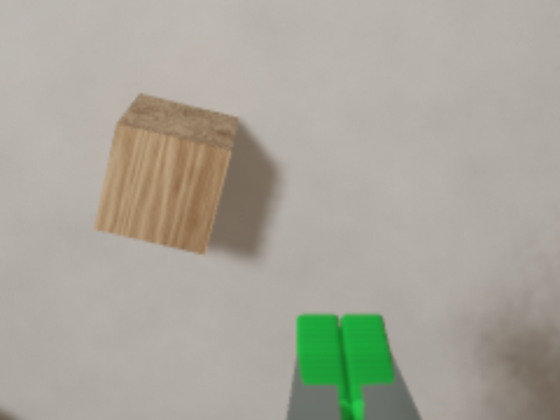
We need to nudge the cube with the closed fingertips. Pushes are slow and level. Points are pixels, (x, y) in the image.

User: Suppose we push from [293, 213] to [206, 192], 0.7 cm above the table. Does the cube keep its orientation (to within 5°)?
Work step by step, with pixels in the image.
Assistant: In the image, it goes mostly left.
The center of mass is at [170, 169]. Projected to the push's height, it's at [176, 157].
The push's line passes below the center of mass.
Pushing left, below the center of mass, turns it clockwise.
Answer: No
